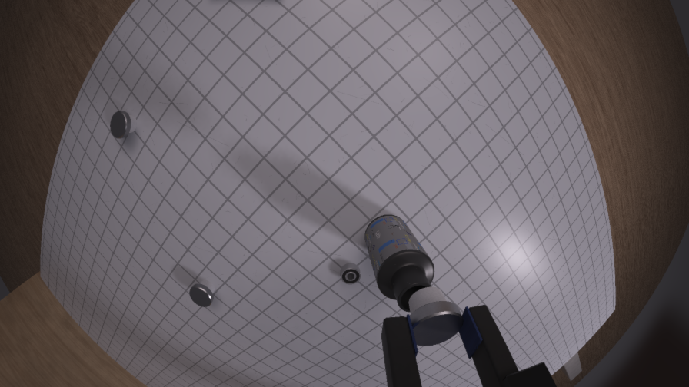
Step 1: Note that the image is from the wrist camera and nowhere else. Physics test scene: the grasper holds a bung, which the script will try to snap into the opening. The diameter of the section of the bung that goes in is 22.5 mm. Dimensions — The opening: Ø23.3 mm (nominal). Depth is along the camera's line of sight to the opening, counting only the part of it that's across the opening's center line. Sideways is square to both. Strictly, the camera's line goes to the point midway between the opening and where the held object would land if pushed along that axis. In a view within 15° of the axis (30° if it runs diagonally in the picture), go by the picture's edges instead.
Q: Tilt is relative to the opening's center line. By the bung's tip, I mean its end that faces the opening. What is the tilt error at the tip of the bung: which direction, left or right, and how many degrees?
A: Right, 6°
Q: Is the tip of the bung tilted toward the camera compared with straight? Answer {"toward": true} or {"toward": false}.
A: {"toward": true}
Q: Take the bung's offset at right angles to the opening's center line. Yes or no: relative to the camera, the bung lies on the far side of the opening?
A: No
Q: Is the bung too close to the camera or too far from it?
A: Too close
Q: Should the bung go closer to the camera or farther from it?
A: Farther
